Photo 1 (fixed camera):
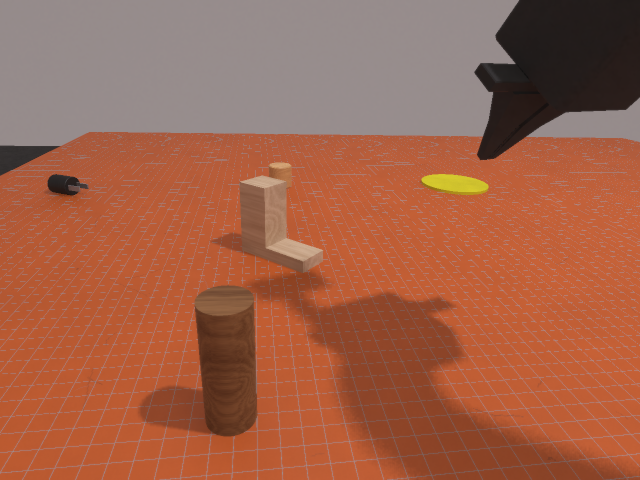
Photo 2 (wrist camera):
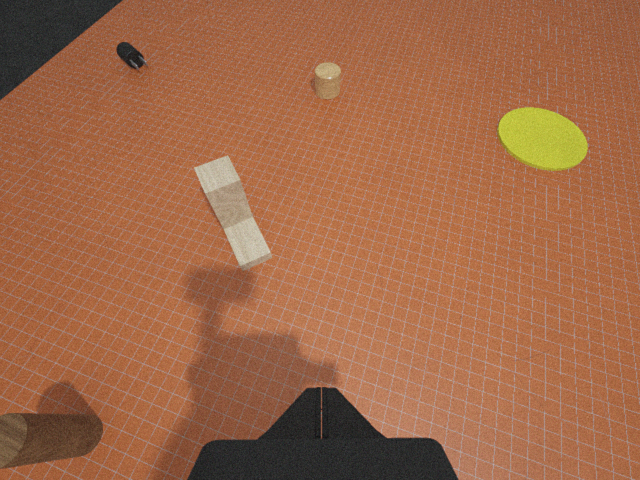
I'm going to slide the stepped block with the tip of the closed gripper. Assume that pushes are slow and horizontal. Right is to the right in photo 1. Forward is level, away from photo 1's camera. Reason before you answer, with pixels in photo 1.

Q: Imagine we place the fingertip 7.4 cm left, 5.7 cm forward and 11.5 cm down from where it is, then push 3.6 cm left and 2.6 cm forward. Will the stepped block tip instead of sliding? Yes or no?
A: Center of mass: [269, 224]
Path: [349, 274] to [307, 259]
The push is 0.4 cm up, and the edge of the base is 2.2 cm past the center of mass.
Tipping takes table friction over about 5.5, and most tables have less.
Answer: No
